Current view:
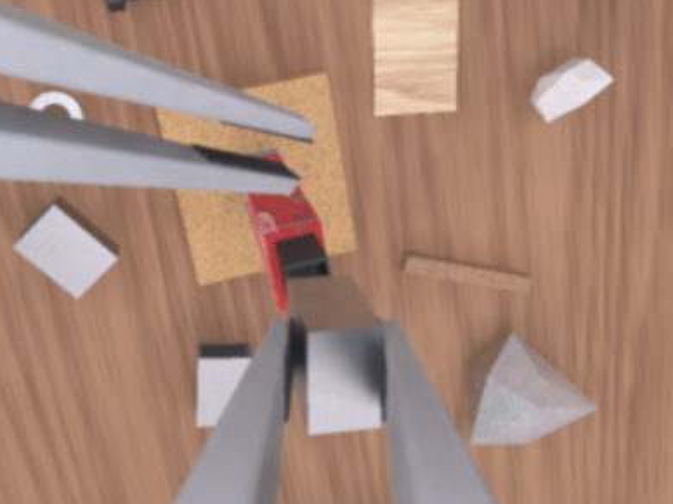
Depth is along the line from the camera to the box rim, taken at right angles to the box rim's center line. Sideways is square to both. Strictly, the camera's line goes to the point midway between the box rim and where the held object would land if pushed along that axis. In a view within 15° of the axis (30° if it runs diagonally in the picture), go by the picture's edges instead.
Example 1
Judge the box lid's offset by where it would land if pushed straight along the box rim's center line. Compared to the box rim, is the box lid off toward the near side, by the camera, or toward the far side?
Toward the near side, 1.8 mm.
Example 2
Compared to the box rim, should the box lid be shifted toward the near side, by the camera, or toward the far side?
Toward the far side, 1.8 mm.
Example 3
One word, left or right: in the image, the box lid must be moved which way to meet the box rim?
right
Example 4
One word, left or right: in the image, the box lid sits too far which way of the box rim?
left
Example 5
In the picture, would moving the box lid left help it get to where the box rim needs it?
No
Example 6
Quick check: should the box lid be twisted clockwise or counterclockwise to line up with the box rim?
counterclockwise
